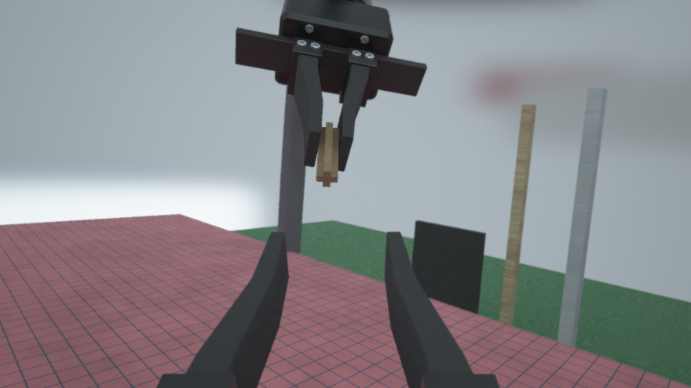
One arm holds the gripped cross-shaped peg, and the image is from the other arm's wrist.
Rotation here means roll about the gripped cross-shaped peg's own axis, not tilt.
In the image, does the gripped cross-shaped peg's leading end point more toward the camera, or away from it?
toward

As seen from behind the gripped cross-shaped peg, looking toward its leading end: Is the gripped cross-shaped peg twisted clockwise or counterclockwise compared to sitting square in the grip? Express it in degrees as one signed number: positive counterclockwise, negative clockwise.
-7
